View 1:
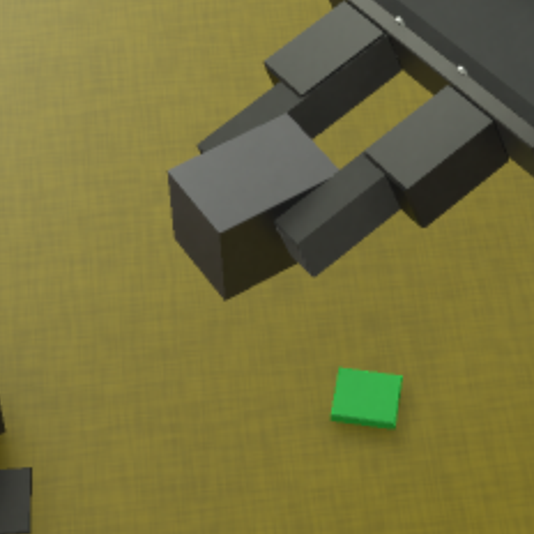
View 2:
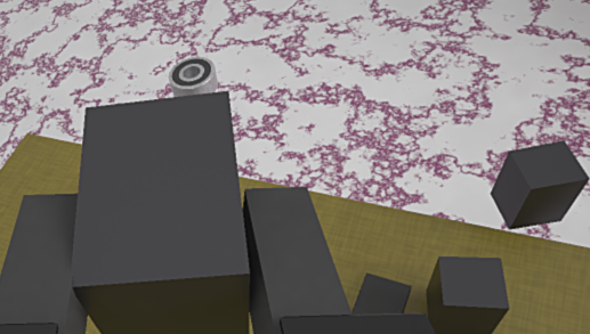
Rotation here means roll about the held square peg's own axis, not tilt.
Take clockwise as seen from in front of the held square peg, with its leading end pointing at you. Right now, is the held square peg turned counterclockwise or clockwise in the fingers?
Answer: clockwise
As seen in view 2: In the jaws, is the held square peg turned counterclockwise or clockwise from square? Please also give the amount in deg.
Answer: counterclockwise, 7°
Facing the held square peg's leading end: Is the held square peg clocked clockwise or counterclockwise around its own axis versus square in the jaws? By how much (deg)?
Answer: clockwise, 7°
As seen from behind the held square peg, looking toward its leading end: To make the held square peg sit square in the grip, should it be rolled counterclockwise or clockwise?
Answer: clockwise
